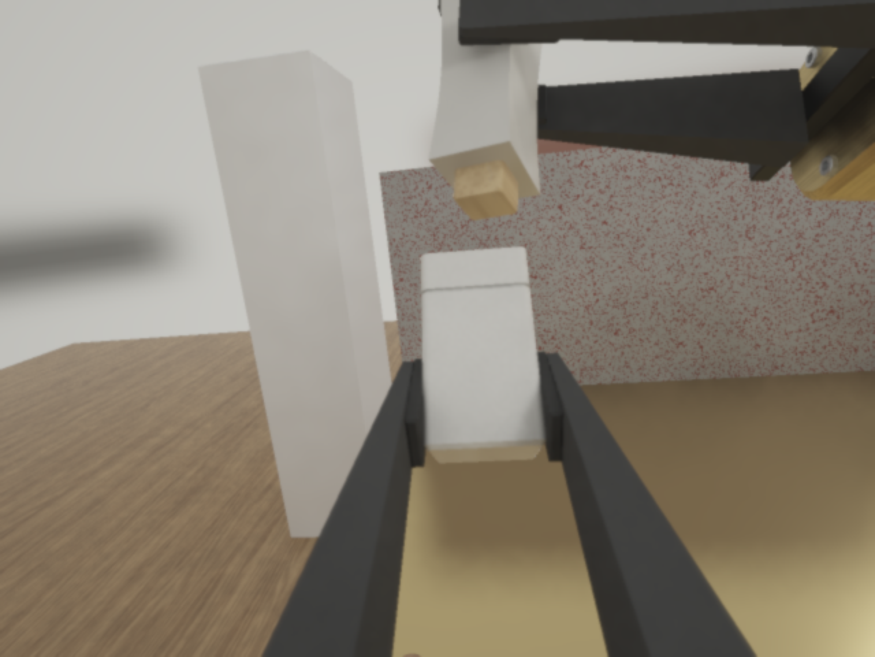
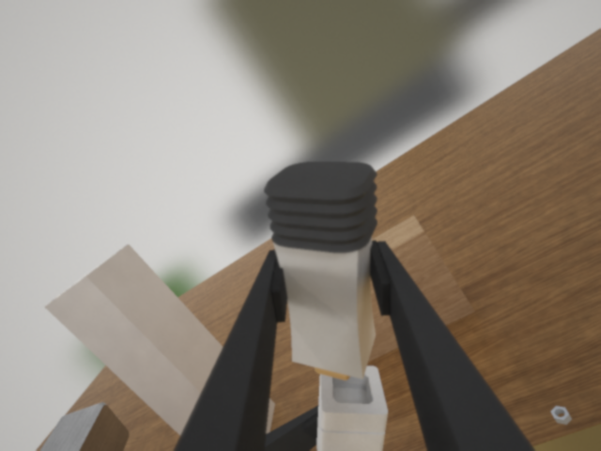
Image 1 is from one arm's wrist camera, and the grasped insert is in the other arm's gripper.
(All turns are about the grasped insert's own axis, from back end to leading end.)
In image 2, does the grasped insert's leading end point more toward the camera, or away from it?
away

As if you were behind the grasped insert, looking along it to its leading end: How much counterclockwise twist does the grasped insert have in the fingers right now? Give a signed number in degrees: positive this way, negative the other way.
-21
